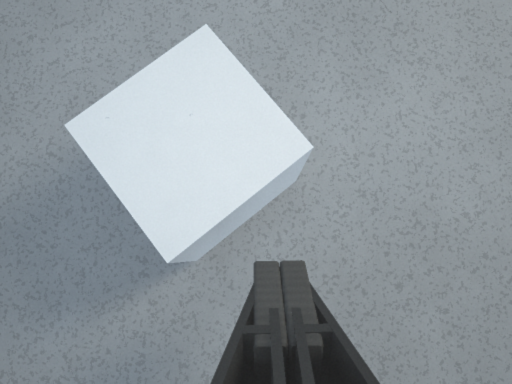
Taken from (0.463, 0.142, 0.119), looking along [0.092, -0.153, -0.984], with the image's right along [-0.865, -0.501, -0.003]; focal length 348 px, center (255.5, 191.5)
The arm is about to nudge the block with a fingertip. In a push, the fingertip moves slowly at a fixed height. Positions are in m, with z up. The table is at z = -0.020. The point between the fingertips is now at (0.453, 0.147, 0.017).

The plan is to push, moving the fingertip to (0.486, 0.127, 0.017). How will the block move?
It slides along with almost no turn.

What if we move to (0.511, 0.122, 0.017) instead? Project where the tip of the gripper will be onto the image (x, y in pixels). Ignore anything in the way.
(153, 118)

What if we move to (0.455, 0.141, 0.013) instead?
(280, 262)
